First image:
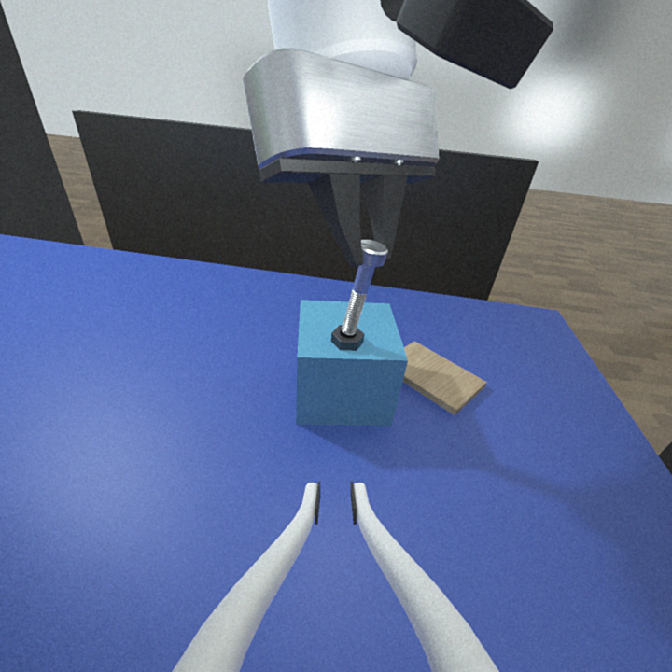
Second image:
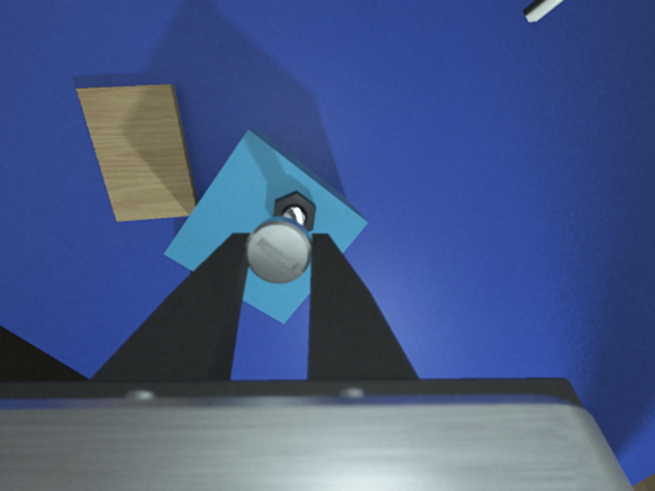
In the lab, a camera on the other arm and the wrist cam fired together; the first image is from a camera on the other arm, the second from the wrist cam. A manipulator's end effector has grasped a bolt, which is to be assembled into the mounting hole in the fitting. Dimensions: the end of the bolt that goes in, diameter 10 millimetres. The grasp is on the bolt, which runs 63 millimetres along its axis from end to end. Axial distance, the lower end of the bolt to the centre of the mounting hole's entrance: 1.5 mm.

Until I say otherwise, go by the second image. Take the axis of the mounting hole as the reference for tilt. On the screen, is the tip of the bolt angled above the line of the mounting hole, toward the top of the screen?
No
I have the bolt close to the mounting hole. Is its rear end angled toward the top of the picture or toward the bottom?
Top
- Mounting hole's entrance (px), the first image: (348, 332)
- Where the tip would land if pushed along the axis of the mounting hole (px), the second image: (294, 216)
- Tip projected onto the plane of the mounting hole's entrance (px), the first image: (348, 332)
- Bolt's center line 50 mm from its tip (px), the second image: (282, 243)
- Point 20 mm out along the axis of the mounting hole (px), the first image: (351, 308)
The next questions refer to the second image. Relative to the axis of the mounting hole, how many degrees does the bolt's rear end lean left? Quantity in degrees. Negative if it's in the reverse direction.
5
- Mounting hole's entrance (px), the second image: (294, 216)
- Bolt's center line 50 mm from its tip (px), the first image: (367, 265)
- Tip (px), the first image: (348, 331)
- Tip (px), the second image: (294, 217)
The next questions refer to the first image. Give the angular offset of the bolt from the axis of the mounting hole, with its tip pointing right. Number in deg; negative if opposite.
-8
